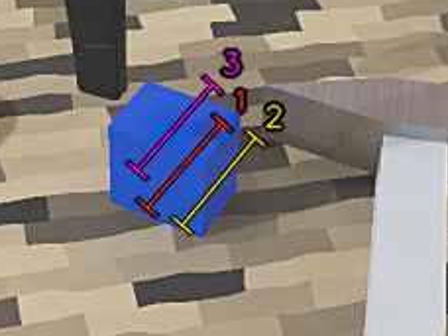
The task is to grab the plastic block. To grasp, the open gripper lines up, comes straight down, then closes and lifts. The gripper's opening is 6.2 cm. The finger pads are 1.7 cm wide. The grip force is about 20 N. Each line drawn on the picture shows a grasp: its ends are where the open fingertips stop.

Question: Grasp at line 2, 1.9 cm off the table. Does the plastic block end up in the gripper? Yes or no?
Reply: Yes
